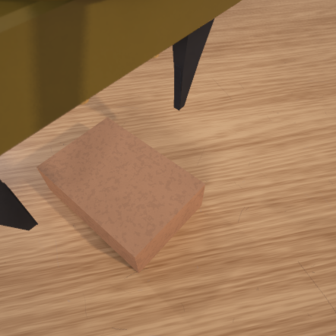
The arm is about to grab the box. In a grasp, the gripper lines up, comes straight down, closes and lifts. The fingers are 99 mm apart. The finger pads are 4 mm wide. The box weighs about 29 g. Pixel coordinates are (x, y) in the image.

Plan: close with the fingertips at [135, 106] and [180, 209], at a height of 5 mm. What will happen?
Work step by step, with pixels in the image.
Way in: a finger hits the box at [178, 195].
Answer: A finger hits the box on the way in.
